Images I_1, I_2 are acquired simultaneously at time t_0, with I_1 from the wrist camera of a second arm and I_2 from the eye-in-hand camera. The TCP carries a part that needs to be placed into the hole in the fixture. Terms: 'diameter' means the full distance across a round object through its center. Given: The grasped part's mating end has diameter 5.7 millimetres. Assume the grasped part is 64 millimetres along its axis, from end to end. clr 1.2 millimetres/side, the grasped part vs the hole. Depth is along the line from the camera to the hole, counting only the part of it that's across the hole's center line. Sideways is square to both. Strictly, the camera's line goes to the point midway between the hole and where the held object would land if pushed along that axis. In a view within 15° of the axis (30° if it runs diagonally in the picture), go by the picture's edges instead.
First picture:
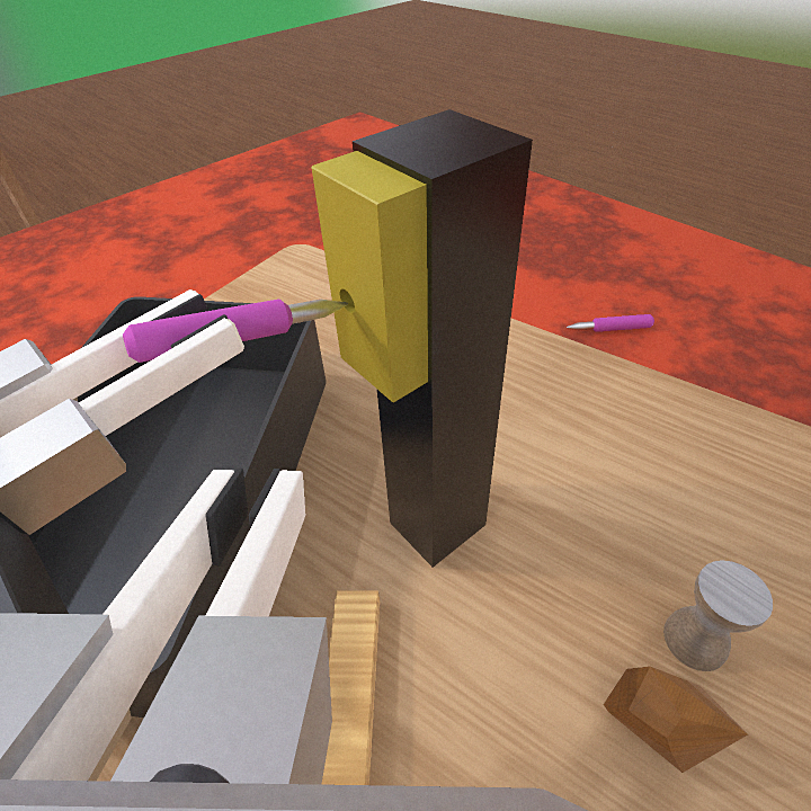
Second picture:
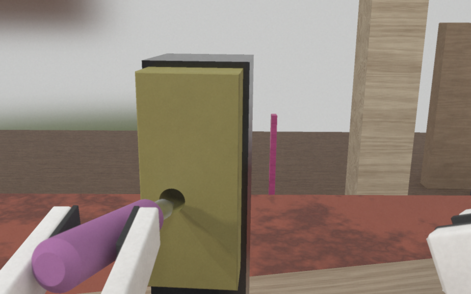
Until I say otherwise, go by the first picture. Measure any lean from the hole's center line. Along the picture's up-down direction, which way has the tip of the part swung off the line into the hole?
Downward

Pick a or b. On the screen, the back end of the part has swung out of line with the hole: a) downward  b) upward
b

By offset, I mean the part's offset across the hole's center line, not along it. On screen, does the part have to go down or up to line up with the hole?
Up
